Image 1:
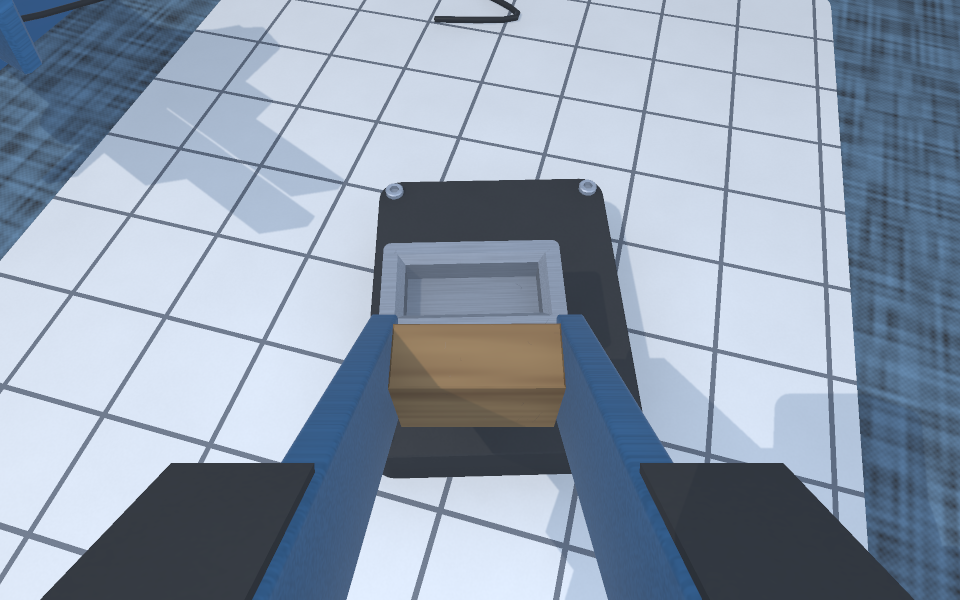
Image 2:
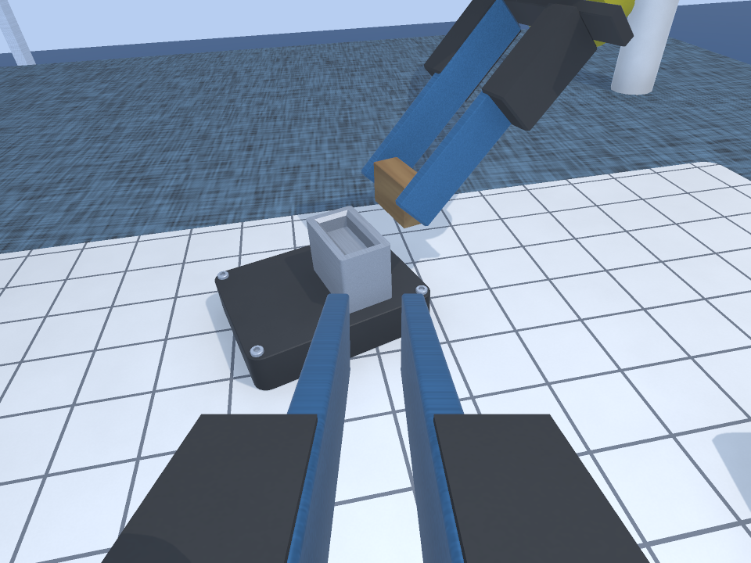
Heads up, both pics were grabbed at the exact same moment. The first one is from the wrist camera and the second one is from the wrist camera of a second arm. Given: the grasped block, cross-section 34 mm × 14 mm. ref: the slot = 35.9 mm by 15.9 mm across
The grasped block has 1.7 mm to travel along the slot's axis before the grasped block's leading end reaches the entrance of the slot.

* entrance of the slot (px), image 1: (472, 283)
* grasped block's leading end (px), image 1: (477, 398)
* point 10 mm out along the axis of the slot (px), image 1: (472, 261)
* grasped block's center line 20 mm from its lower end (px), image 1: (476, 361)
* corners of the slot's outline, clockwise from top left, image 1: (404, 260), (538, 257), (543, 308), (402, 311)
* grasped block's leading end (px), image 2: (400, 211)
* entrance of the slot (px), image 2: (346, 230)
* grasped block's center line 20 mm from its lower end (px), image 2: (400, 176)
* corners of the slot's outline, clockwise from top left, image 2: (319, 220), (345, 212), (375, 242), (346, 251)
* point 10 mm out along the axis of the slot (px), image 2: (344, 213)
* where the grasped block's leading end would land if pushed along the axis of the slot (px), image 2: (400, 214)
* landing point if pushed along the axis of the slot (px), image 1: (477, 400)

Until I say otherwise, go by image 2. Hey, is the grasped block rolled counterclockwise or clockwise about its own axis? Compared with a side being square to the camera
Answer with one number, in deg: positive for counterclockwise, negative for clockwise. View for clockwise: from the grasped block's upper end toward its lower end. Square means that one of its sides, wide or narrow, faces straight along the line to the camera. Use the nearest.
28

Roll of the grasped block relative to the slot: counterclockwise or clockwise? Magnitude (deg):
clockwise, 2°

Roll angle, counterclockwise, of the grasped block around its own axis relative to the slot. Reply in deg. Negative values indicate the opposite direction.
-2

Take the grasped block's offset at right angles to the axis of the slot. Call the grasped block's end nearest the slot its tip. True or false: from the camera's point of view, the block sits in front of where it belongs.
False

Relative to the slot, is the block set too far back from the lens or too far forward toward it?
Too far back from the lens, 14.3 mm.

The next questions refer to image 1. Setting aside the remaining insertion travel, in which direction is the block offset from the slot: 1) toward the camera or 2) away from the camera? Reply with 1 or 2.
1

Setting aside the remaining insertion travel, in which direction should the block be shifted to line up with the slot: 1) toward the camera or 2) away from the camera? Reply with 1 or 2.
2
